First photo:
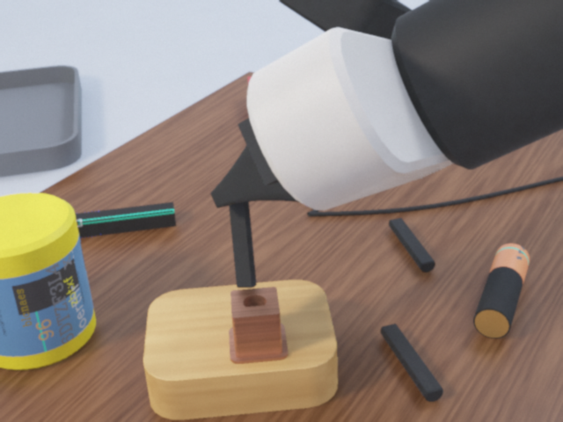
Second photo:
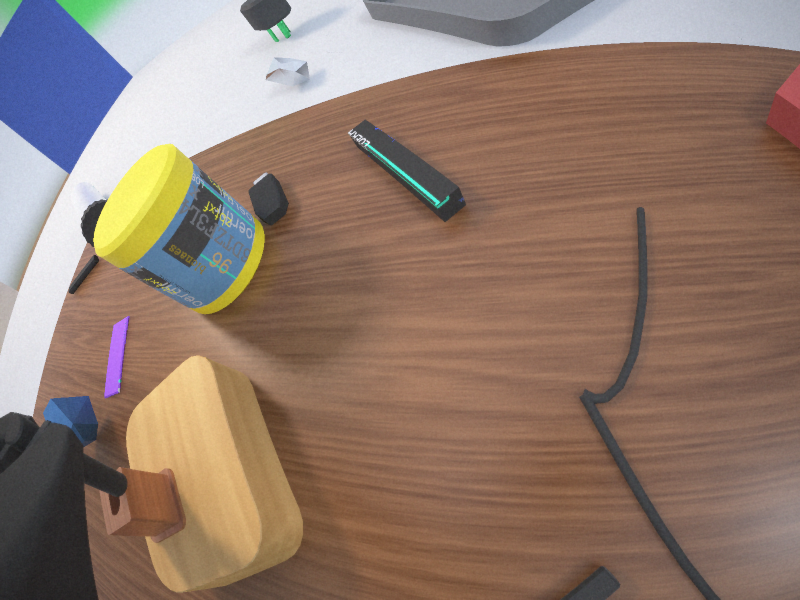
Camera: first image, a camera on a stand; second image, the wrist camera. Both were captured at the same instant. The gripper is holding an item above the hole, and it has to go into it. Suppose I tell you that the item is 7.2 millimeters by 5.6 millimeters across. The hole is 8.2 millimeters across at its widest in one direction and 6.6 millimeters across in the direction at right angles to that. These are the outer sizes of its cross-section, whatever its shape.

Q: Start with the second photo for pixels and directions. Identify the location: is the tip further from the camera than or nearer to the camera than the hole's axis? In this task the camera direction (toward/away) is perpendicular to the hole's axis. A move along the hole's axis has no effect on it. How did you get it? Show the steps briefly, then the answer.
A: The second photo: tip at [118, 485], hole at [113, 501]
The first photo: tip at [246, 286], hole at [254, 301]
Let g be the gap along the axis, d the offset away from the second photo's camera, and s the offset downward in the second photo
s ≈ -5.1 mm
In the second photo it looks -1.6 mm out along the axis: 0.88 g + 0.47 d + 0.01 s = -1.6
In the first photo it looks 5.5 mm out along the axis: 0.81 g - 0.54 d - 0.22 s = 5.5
Solving: g = 1.4 mm, d = -6.0 mm
Final answer: Nearer

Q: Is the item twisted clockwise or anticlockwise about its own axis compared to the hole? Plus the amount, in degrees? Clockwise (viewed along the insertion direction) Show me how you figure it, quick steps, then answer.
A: Across its tip, its midline runs from [116, 495] to [121, 474]
Matched to the hole, that would run from [120, 495] to [117, 475]
So it's rolled about 27° clockwise
Final answer: 27° clockwise

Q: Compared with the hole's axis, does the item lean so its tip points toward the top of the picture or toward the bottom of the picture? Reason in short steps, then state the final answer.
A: Tip at [118, 485]
30 mm back along its center line: [44, 447]
If it were straight, that would be at [20, 465]
The difference has a component of 21.6 px toward the top of the picture
At about 4.25 px/mm, that's 21.6 / 4.25 = 5.1 mm
Its rear end leans asin(5.1 / 30) = 10° that way, so its tip points toward the bottom of the picture
Final answer: Down

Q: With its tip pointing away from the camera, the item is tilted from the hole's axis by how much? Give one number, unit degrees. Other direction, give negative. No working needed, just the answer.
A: 22

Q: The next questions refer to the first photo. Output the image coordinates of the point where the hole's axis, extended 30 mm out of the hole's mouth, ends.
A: [248, 227]

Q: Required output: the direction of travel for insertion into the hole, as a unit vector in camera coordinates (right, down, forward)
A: [0.05, 0.87, 0.49]

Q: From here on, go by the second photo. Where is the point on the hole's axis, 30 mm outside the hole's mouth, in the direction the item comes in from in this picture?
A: [19, 486]

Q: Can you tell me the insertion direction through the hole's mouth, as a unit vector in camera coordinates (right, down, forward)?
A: [0.38, 0.40, 0.84]

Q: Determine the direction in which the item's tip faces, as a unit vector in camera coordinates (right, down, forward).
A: [0.02, 0.61, 0.79]

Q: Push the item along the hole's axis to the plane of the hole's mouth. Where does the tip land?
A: [123, 485]

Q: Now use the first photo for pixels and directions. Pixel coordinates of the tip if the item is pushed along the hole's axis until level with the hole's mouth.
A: [247, 290]
